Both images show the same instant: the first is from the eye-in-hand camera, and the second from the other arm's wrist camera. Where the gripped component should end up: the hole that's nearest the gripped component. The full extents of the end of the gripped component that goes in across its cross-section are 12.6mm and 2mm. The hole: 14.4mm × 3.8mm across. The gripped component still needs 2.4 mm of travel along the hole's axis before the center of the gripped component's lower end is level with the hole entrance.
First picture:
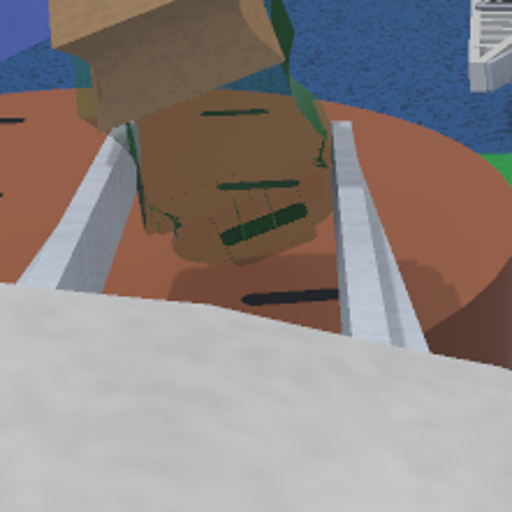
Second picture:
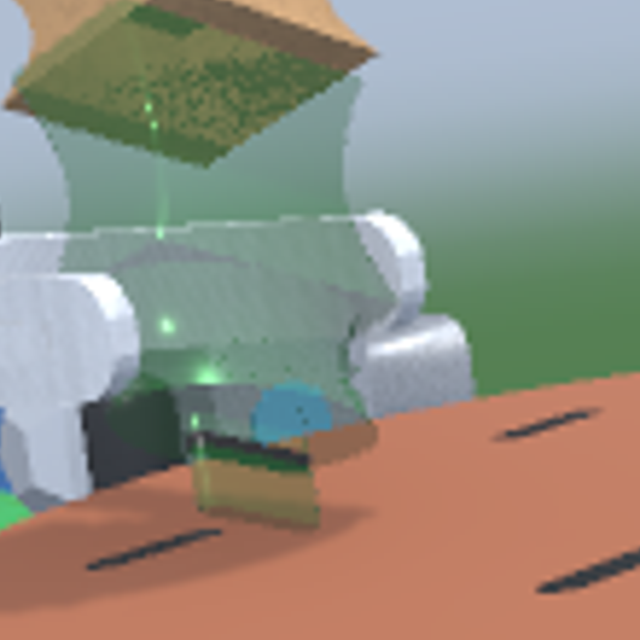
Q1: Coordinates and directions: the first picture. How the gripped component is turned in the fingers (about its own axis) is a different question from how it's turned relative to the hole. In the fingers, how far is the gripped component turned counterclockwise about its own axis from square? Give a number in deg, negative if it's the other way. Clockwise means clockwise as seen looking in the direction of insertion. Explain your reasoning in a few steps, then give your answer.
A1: Across its tip, its midline runs from (238, 263) to (314, 234)
Square in the fingers, that would run from (237, 257) to (315, 241)
So it's rolled about 13° counterclockwise
Answer: 13
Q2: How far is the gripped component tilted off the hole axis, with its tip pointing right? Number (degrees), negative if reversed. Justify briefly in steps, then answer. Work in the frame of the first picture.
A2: Tip at (276, 249)
30 mm back along its center line: (202, 97)
If it were straight, that would be at (272, 43)
The difference has a component of 67.3 px left
At about 7.69 px/mm, that's 67.3 / 7.69 = 8.8 mm
Its back end leans asin(8.8 / 30) = 17° that way, so its tip points right
Answer: 17
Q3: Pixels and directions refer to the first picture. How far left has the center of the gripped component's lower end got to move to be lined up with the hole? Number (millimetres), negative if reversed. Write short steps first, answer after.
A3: Tip at (276, 249), hole at (295, 296)
Gap along the axis ≈ 2.4 mm
Pushed straight in, it lands at (276, 264)
Its miss has a component of 17.8 px left
Scale that way ≈ 7.26 px/mm
Offset = 17.8 / 7.26 = 2.5 mm
Answer: -2.5
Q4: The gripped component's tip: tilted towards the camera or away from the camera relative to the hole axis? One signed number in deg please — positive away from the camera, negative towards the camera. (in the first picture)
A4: 25
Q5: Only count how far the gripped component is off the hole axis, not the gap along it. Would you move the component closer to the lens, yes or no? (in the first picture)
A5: Yes
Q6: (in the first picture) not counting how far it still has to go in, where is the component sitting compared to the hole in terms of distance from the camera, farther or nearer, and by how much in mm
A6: farther, 10.9 mm
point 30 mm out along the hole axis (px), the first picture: (292, 80)
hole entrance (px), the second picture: (154, 548)
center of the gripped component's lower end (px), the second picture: (260, 519)
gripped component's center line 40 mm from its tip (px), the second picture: (187, 66)
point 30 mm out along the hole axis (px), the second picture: (100, 173)
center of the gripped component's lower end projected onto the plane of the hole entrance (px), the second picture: (264, 549)
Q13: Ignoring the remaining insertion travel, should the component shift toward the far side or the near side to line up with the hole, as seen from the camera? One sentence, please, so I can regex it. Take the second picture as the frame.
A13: It should shift toward the far side.
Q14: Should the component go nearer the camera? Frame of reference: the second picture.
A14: No
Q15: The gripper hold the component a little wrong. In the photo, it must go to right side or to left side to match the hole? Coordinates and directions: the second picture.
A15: Left side
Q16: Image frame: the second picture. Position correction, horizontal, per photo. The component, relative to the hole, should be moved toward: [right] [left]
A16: Left
